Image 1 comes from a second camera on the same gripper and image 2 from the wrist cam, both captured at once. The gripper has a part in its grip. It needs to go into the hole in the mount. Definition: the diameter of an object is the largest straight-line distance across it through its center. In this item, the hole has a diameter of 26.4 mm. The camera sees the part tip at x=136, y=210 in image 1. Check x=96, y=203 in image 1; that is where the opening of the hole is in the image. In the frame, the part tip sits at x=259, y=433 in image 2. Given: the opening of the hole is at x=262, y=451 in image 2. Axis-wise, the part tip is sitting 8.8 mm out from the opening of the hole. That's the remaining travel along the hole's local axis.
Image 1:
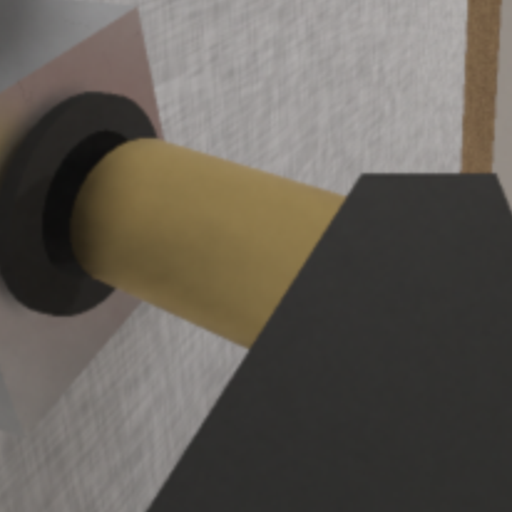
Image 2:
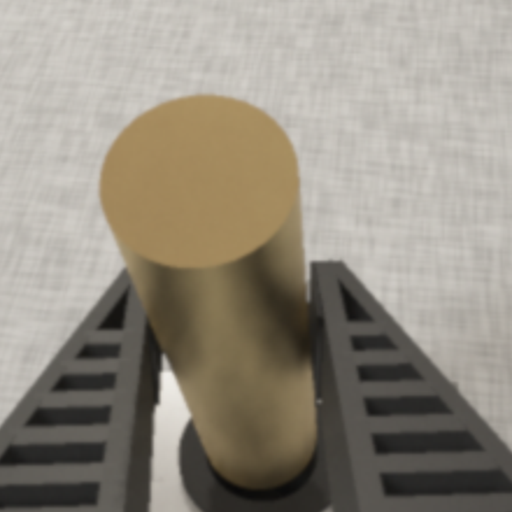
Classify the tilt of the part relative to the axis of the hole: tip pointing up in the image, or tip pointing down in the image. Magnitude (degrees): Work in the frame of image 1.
Up, 7 deg
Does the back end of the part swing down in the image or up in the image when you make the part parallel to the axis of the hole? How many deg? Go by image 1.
Up, 7 deg
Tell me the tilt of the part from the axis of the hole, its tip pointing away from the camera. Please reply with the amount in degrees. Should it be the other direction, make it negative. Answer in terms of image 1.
14
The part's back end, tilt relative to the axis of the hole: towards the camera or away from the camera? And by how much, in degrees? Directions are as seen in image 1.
Towards, 14 deg
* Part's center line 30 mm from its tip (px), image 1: x=264, y=259
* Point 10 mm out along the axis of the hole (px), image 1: x=144, y=212
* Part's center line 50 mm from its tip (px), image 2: x=240, y=352
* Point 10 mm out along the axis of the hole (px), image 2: x=262, y=428
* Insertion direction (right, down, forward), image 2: [0.02, 0.64, 0.77]
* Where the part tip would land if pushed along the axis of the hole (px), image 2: x=259, y=453
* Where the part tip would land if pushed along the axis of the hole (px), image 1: x=94, y=202
